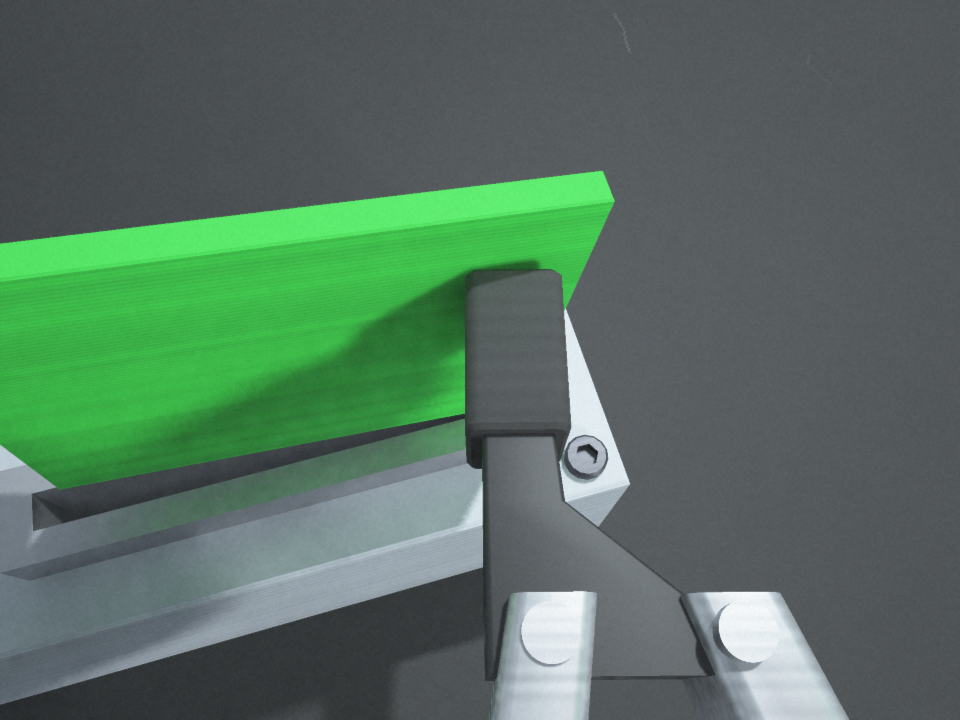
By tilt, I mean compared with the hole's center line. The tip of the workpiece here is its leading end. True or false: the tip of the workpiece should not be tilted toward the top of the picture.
False

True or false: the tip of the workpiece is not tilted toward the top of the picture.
True

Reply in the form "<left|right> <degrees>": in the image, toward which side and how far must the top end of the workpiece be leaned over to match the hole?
left 7

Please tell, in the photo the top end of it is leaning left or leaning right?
right

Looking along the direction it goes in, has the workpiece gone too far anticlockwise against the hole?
No

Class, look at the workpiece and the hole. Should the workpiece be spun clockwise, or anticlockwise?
anticlockwise

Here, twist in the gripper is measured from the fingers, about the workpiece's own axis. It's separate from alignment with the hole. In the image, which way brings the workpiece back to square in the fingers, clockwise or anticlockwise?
clockwise

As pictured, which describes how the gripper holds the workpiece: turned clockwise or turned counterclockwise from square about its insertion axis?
It's held turned counterclockwise from square.

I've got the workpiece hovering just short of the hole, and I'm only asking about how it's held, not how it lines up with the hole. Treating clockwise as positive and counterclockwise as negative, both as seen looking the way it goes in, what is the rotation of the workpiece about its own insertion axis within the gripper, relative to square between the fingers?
-14°

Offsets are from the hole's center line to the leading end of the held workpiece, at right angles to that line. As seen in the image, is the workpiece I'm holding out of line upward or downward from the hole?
upward

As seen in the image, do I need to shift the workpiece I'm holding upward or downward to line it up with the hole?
downward

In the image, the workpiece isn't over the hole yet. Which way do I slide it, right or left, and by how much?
Left, 6.3 mm
